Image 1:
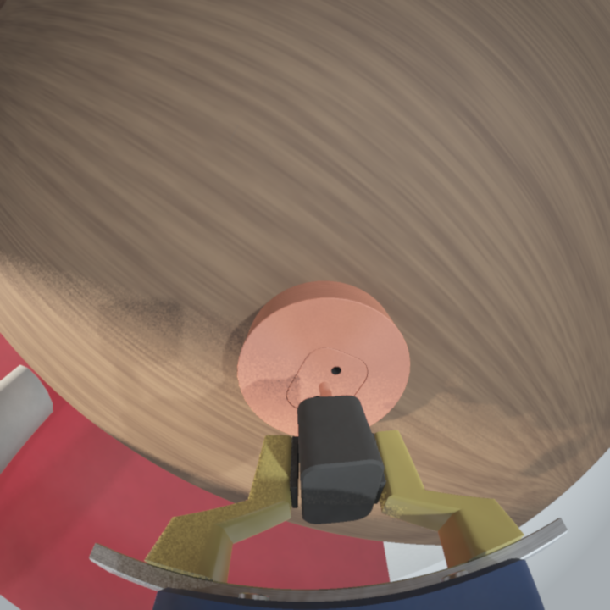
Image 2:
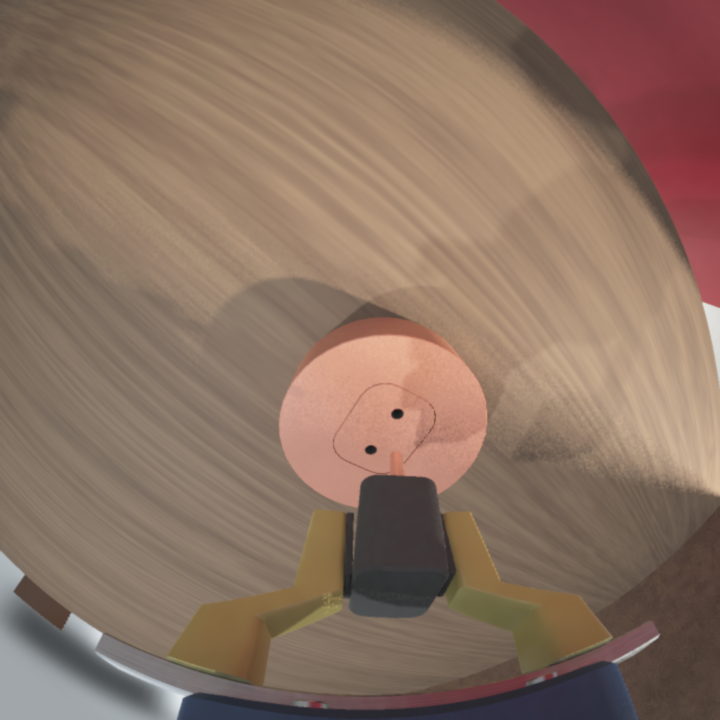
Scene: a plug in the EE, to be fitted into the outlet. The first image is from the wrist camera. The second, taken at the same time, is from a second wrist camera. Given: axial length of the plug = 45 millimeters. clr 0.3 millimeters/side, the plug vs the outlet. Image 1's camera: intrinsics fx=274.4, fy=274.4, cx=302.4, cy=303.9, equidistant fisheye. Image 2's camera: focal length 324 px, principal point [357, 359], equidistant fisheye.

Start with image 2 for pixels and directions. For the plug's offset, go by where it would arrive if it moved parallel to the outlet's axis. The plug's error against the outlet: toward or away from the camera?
Away
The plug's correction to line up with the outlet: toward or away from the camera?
Toward
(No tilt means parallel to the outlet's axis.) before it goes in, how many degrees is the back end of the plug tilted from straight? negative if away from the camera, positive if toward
-3°
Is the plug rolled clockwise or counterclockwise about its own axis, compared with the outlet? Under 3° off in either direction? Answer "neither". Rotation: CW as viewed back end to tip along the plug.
counterclockwise
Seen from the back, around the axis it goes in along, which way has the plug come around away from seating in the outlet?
Counterclockwise
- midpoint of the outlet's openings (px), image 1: [326, 385]
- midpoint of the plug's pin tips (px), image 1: [323, 405]
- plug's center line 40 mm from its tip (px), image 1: [338, 485]
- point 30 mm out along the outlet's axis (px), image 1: [331, 432]
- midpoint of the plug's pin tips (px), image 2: [392, 475]
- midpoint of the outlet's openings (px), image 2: [383, 432]
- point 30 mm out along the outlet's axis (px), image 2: [389, 486]
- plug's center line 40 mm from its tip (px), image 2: [394, 580]
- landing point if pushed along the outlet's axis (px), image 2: [388, 443]
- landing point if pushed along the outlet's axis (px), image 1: [321, 377]
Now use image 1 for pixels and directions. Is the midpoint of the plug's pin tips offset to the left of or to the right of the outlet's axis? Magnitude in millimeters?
left, 2.0 mm
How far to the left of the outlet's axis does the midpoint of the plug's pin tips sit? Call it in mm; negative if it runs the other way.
2.0
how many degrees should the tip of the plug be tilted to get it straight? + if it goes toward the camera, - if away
+4°
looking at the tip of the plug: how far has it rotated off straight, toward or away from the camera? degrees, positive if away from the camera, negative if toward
+4°
